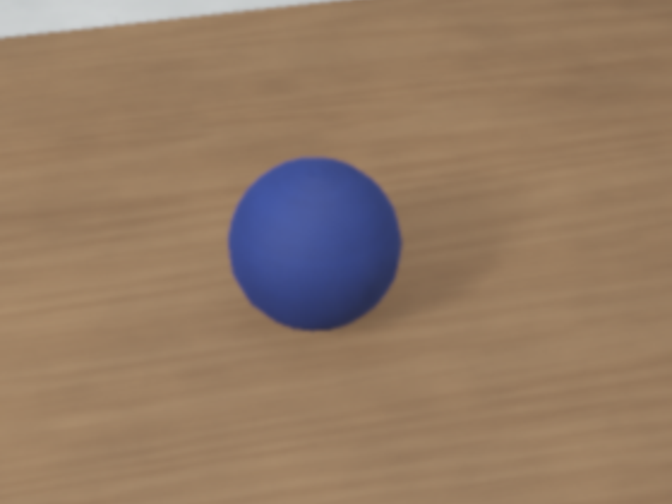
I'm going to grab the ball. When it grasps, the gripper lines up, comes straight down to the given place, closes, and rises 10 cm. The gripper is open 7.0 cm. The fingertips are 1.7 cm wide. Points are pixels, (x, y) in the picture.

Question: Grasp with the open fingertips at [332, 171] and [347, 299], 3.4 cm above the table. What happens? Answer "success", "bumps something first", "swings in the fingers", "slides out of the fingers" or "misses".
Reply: success
